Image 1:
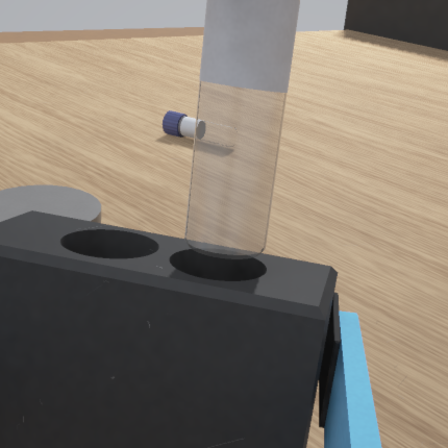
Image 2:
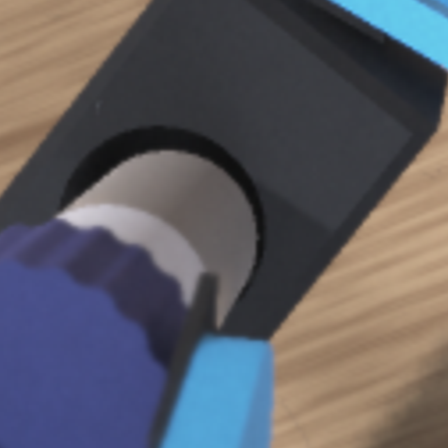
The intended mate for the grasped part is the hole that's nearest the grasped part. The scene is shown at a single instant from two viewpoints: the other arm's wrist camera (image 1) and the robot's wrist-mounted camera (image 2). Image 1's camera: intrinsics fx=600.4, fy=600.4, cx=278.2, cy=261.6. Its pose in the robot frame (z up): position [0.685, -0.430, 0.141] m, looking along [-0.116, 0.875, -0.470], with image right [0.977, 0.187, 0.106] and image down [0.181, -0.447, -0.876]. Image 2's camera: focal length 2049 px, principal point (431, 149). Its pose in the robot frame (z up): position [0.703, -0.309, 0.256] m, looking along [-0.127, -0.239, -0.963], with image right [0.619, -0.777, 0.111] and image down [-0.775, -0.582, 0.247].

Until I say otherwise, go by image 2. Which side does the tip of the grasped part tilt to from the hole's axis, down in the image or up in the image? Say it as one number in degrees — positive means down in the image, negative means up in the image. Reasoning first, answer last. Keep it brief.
Tip at (171, 236)
50 mm back along its center line: (38, 391)
If it were straight, that would be at (38, 391)
The difference has a component of 0.0 px down in the image
At about 16.76 px/mm, that's 0.0 / 16.76 = 0.0 mm
Its rear end leans asin(0.0 / 50) = 0° that way
Final answer: 0
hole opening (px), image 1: (218, 263)
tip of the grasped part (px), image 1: (224, 247)
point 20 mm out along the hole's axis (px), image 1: (231, 153)
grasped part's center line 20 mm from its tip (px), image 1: (238, 134)
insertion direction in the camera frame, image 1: [-0.14, 0.94, 0.31]
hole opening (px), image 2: (161, 230)
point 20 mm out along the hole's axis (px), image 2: (118, 278)
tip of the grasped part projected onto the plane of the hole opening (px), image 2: (178, 228)
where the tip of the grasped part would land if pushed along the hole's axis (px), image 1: (222, 266)
